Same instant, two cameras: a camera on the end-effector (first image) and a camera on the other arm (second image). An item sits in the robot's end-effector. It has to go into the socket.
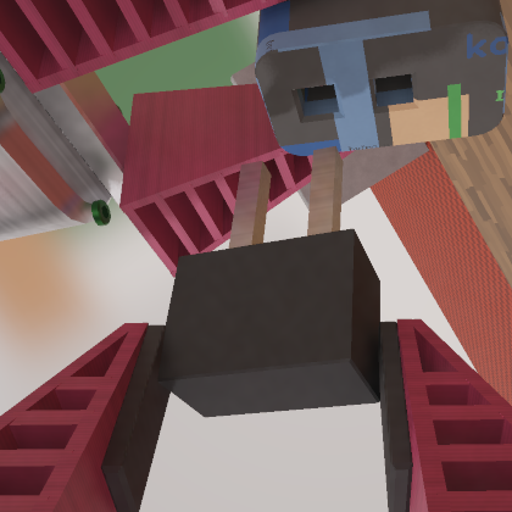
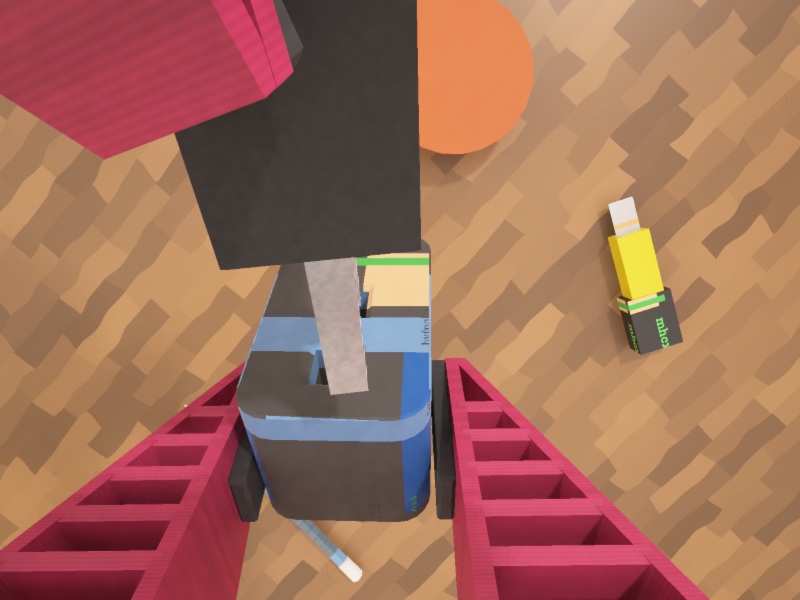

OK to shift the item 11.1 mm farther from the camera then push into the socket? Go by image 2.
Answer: No. Tilt the item's rear end 2 deg farther from the camera, pivoting on its tip. Roll it 9 deg clockwise, as seen from its rear end. Then make that move, and guide it straight in.
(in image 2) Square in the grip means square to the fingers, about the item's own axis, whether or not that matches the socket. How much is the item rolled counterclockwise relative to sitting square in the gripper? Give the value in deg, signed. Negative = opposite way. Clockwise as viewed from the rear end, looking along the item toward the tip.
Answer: 17
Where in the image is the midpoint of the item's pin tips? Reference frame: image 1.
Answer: (291,163)
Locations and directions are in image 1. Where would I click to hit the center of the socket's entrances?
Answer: (356,98)
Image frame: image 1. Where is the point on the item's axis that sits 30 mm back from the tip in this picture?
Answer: (275,335)
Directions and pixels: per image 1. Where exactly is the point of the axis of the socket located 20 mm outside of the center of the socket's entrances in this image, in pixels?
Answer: (359,198)
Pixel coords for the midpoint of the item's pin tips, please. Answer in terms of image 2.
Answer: (346,334)
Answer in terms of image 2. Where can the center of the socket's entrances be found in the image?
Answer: (340,329)
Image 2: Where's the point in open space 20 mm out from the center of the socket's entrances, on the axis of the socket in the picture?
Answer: (322,194)
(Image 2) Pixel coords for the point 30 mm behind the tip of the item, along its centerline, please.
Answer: (300,30)
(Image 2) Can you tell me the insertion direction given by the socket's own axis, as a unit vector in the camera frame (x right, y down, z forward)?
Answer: [0.03, 0.77, 0.64]
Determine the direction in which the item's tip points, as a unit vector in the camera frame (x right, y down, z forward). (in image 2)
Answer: [0.04, 0.74, 0.67]
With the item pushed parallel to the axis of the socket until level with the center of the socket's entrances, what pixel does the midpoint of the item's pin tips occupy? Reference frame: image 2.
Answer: (353,392)
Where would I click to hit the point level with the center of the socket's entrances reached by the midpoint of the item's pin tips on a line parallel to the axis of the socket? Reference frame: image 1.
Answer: (293,120)
